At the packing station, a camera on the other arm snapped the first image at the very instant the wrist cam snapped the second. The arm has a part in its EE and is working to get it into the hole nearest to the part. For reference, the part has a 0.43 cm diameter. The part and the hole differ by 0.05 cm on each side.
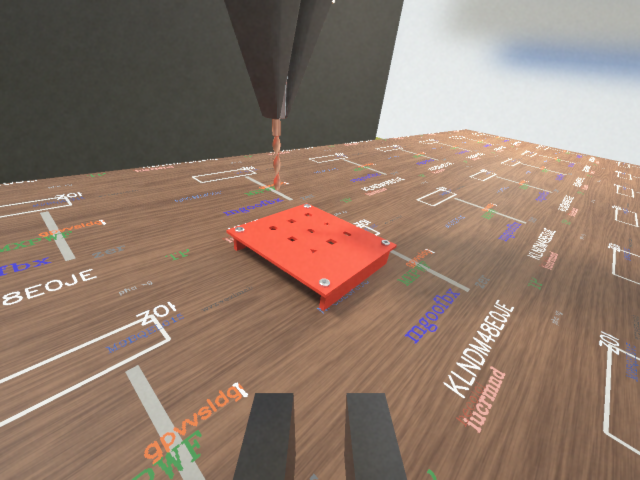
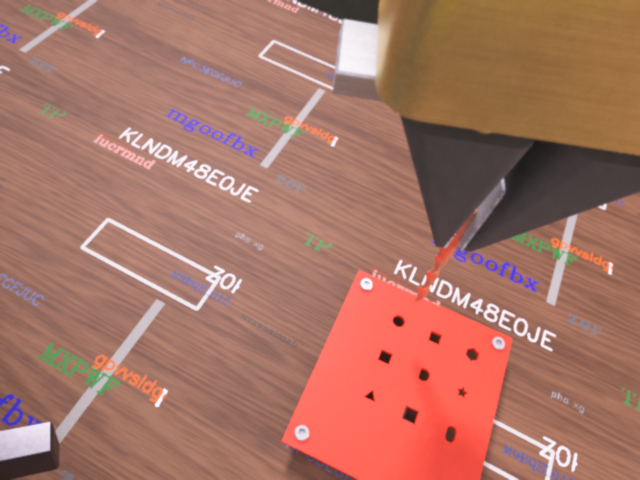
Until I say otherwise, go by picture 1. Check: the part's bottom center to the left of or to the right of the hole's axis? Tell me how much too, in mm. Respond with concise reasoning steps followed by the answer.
Bottom at (277, 189), hole at (273, 228)
Gap along the axis ≈ 26.0 mm
Pushed straight in, it lands at (275, 228)
Its miss has a component of 2.1 px to the right
Scale that way ≈ 1.59 px/mm
Offset = 2.1 / 1.59 = 1.3 mm
Answer: right, 1.3 mm
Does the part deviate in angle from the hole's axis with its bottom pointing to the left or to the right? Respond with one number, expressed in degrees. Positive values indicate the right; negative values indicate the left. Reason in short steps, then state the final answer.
Bottom at (277, 189)
30 mm back along its center line: (276, 136)
If it were straight, that would be at (279, 137)
The difference has a component of 3.3 px to the left
At about 1.87 px/mm, that's 3.3 / 1.87 = 1.8 mm
Its rear end leans asin(1.8 / 30) = 3° that way, so its bottom points to the right
Answer: 3
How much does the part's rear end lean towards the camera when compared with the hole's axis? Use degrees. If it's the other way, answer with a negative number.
-1
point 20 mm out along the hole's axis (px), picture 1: (274, 198)
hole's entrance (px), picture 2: (398, 321)
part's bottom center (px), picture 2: (418, 298)
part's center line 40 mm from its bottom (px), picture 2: (453, 238)
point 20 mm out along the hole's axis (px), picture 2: (411, 301)
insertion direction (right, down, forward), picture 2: [-0.12, 0.51, 0.85]
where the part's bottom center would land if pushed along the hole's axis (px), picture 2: (400, 323)
